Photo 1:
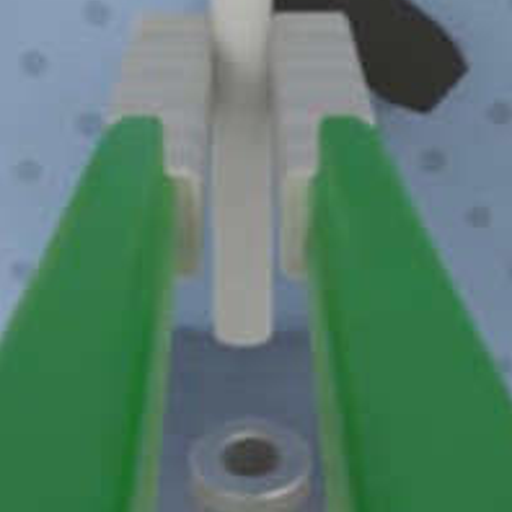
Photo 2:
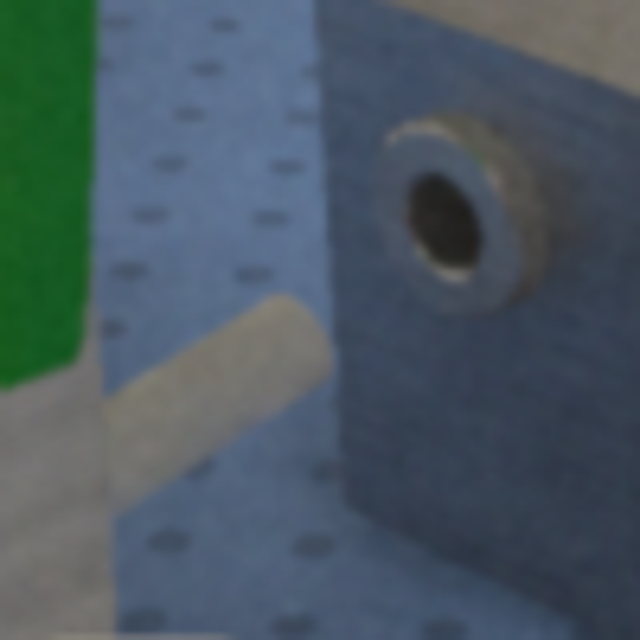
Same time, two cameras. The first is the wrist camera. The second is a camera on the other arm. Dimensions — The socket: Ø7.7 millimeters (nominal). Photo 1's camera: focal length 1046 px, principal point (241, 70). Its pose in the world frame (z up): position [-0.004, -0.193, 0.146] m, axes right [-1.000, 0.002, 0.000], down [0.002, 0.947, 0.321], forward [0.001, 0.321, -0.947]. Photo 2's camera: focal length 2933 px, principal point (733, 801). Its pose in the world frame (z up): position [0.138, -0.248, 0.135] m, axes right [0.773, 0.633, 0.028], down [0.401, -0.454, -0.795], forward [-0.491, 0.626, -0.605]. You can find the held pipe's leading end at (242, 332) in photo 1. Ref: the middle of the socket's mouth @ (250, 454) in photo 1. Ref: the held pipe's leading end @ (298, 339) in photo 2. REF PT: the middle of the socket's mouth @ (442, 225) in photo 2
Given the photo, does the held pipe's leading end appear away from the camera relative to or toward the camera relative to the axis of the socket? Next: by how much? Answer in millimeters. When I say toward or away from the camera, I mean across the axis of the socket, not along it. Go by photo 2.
Away, 0.9 mm
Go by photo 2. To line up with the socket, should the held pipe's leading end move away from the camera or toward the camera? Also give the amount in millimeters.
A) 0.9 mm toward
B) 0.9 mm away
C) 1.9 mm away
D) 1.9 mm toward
A
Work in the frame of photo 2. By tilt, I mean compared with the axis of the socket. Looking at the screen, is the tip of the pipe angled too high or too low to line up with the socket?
Too high
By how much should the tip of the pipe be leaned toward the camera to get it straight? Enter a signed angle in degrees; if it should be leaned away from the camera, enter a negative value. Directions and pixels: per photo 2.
-3°
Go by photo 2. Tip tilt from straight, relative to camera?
3° toward the camera.
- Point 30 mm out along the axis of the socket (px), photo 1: (250, 244)
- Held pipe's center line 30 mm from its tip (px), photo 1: (241, 100)
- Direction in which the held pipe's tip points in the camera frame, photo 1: [0.01, 0.98, 0.22]
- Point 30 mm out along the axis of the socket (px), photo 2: (139, 369)
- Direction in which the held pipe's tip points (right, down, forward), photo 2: [0.63, -0.54, 0.56]
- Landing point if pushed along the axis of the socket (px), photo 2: (452, 264)
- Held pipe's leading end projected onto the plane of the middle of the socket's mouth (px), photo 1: (242, 439)
